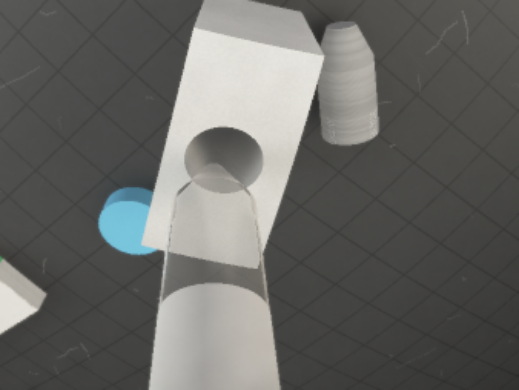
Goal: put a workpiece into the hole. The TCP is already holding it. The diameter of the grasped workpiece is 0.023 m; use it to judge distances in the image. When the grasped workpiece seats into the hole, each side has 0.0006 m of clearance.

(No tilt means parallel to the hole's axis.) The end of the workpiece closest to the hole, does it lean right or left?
It leans left.
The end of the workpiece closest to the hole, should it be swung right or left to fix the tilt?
It should be swung right.
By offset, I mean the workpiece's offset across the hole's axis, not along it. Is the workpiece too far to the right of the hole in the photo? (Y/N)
N
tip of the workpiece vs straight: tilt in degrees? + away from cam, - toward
-5°
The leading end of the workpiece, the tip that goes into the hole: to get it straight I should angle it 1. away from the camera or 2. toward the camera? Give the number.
1
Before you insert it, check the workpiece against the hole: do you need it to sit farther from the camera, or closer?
Closer
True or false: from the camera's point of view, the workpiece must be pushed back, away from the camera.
False
